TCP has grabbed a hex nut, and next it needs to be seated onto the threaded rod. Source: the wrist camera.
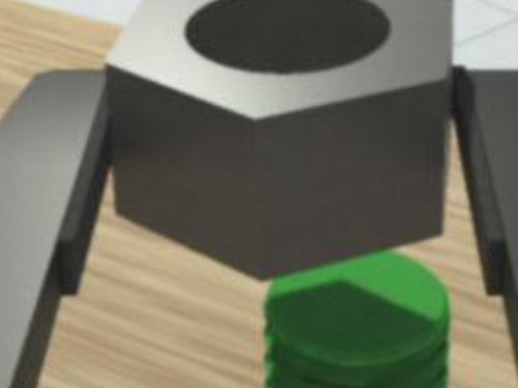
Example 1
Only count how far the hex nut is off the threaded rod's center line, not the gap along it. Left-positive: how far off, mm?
5.4 mm
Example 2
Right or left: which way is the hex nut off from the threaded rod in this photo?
It's off to the left.
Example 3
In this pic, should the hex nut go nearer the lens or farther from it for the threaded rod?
Nearer
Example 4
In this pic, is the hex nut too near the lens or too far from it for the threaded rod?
Too far
